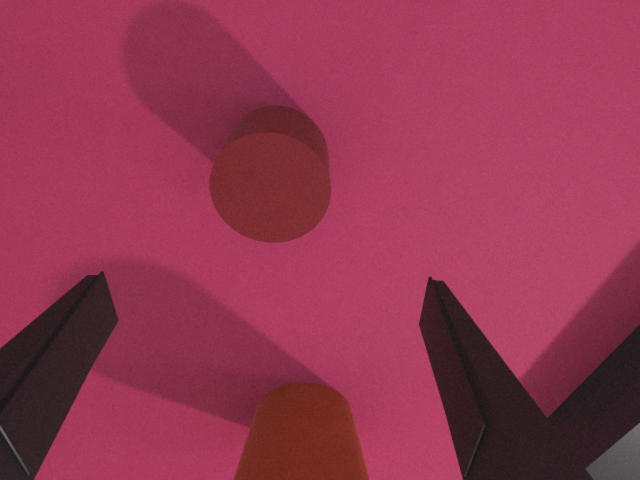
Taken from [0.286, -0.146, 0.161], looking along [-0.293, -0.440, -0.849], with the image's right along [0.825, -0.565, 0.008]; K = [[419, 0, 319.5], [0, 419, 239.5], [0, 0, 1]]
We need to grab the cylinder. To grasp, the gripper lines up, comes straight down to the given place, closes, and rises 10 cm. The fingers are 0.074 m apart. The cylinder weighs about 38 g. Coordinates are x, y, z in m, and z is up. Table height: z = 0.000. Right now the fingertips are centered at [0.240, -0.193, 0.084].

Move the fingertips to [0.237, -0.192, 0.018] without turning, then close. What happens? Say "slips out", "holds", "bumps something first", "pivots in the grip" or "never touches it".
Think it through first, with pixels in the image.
Open fingertips: [178, 183] and [377, 187]
Their height above the table: 0.018 m
Way in: clear.
The fingers overlap it by 0.015 m from their tips.
Width at the pads: 0.040 m
Once gripped, the pads press on it head-on.
Weight: about 38 g
Center of mass: [274, 172], 0.004 m horizontally from the middle of where it's gripped
The pads can hold that.
Answer: holds

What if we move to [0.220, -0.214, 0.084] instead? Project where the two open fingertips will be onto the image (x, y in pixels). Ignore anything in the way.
[124, 378] and [394, 381]
